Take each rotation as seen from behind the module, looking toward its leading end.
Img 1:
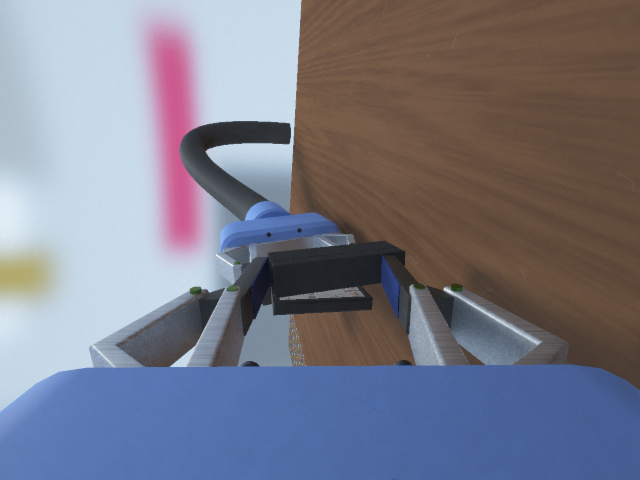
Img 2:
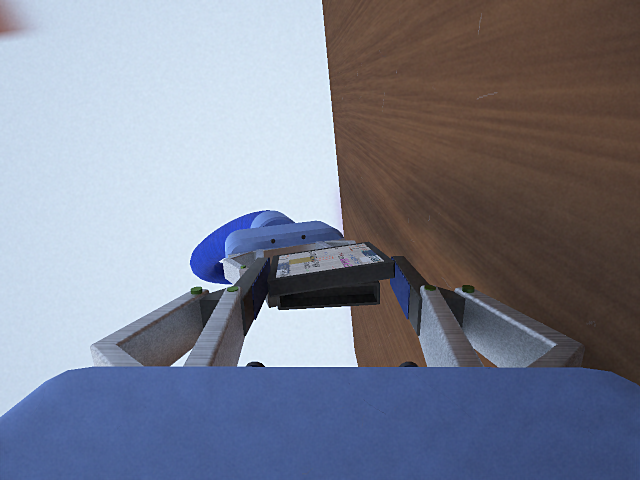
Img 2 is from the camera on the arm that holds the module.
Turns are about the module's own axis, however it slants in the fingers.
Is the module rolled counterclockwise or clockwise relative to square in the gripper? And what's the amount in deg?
Counterclockwise, 7 degrees
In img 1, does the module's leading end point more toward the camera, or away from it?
Toward
